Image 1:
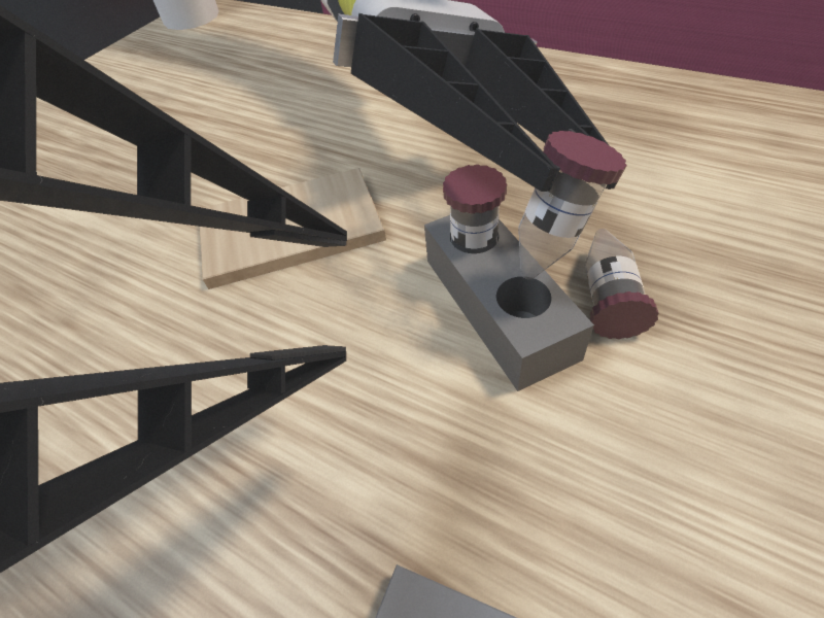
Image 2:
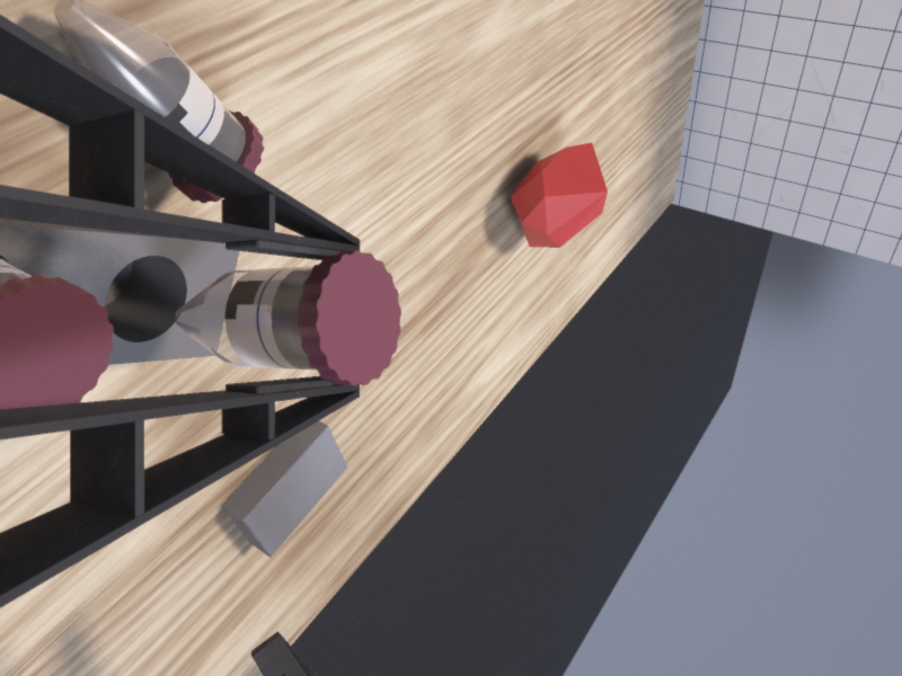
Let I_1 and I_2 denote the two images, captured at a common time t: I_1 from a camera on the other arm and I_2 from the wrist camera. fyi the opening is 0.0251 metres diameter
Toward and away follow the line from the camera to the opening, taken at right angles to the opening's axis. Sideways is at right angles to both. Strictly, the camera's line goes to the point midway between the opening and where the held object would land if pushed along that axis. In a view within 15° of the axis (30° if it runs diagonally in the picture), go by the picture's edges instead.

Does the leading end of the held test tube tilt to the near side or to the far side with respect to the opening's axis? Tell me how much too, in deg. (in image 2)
Far side, 9°
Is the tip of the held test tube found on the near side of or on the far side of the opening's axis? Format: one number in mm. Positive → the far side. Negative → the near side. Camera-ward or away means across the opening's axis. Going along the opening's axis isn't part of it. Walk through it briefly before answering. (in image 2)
Image 2: leading end at (184, 318), opening at (147, 299)
Image 1: leading end at (527, 275), opening at (523, 296)
Let g be the gap along the axis, d the offset away from image 2's camera, and s the offset downward in image 2
s ≈ -0.3 mm
In image 2 it looks 10.1 mm out along the axis: 0.64 g + 0.77 d = 10.1
In image 1 it looks 9.4 mm out along the axis: 0.65 g - 0.74 d - 0.18 s = 9.4
Solving: g = 15.1 mm, d = 0.6 mm
Final answer: 0.6
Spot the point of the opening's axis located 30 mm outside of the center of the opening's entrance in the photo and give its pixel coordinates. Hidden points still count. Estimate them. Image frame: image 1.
(529, 250)
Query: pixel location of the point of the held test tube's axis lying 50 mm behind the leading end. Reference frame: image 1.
(576, 173)
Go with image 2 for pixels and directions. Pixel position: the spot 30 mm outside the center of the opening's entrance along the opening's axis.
(219, 338)
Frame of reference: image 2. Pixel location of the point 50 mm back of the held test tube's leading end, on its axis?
(329, 318)
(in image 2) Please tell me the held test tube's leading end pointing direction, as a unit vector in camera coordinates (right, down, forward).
[-0.85, -0.01, 0.52]
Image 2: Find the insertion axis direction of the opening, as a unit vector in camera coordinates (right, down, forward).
[-0.81, -0.35, 0.47]
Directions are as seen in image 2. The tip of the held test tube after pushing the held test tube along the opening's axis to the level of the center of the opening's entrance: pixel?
(149, 299)
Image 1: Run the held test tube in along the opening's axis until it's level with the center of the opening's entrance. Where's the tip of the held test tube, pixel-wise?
(524, 297)
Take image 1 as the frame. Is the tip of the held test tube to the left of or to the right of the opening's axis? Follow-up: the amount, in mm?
Right, 0.4 mm
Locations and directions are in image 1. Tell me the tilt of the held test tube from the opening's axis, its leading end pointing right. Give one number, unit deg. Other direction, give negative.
-15
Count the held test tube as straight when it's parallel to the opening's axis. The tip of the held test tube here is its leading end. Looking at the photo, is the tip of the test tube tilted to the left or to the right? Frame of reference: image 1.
To the left.
